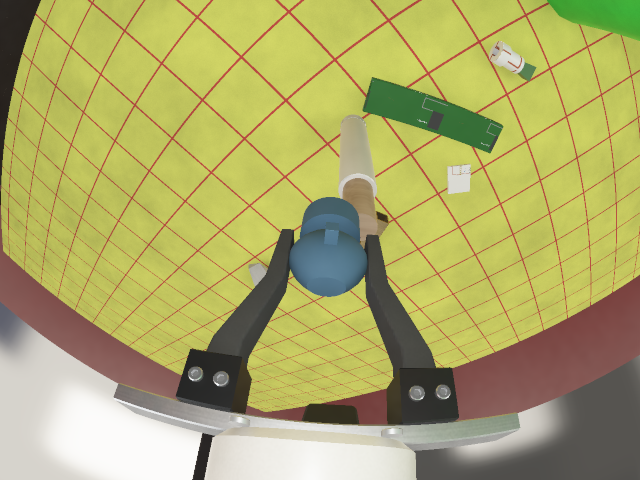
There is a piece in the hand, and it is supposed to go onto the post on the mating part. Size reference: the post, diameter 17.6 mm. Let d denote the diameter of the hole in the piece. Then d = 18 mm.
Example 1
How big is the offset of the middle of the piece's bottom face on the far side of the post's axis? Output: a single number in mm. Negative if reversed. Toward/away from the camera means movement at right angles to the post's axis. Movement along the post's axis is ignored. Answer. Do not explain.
-4.9
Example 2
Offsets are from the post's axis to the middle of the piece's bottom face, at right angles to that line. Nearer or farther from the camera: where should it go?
farther
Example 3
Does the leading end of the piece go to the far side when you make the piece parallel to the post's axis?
No
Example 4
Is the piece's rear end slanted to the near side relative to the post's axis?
Yes
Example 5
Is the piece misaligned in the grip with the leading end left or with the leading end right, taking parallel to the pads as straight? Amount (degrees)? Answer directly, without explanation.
Right, 0.1°
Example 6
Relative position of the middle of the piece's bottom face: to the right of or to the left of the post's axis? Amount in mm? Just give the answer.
Left, 14.0 mm
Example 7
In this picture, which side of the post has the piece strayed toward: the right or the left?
It has strayed toward the left.
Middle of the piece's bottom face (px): (331, 220)
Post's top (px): (359, 227)
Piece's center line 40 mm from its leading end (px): (326, 281)
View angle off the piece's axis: 35.7°
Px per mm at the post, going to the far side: 1.6
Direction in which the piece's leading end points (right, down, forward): [0.07, -0.64, 0.77]
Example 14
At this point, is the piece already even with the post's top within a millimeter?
Yes
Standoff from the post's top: 0.6 mm
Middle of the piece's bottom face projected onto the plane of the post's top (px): (331, 219)
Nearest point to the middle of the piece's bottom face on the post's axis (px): (359, 228)
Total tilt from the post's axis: 2.2°
